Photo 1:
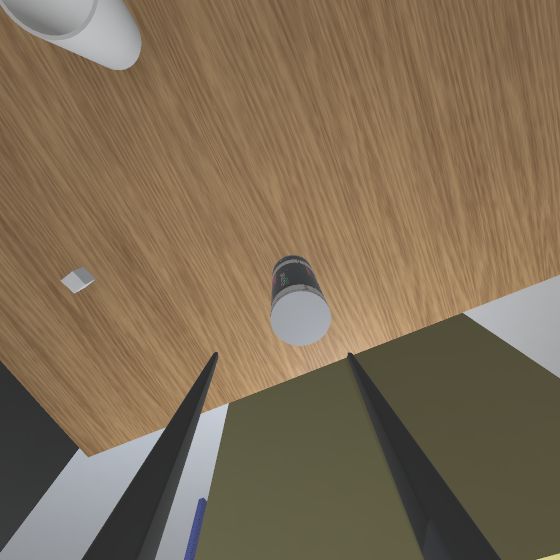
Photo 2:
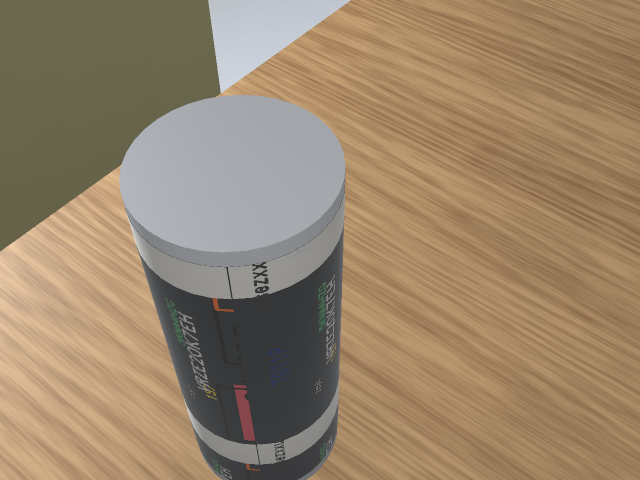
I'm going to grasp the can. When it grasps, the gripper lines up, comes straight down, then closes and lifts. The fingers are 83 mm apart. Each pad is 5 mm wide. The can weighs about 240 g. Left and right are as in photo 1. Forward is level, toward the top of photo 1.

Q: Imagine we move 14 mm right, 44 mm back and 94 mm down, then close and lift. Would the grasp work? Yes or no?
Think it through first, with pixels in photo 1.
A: Open fingertips: (253, 339) and (335, 339)
Their height above the table: 107 mm
Way in: clear.
Between the pads: nothing. They close 7 mm to the side of it.
Answer: No

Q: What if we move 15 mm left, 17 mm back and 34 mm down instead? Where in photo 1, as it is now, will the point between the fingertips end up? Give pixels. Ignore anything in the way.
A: (263, 348)

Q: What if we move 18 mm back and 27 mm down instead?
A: (282, 354)
